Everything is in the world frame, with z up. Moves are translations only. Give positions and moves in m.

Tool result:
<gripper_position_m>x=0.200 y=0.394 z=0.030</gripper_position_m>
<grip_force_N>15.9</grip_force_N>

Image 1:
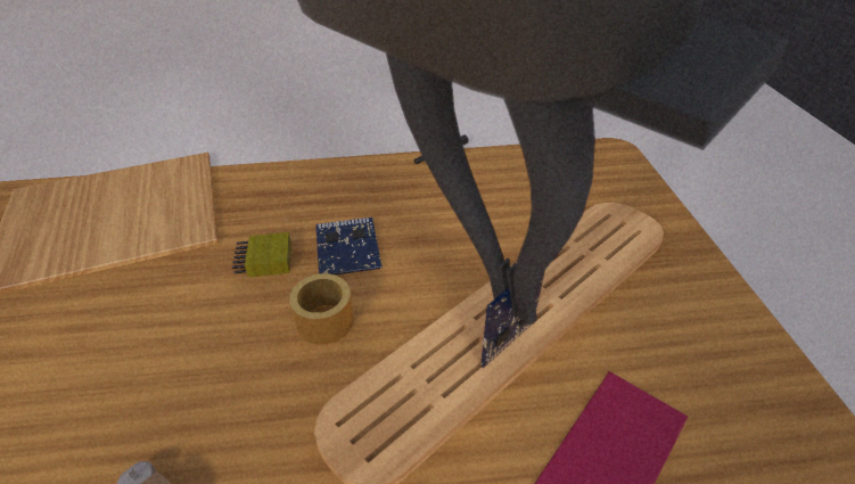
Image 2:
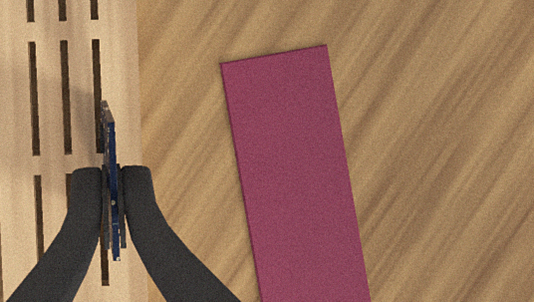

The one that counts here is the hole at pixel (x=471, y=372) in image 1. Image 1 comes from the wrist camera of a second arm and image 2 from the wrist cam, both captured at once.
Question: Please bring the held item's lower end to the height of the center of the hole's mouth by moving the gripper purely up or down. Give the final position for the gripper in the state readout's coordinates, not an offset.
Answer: x=0.200 y=0.394 z=0.028
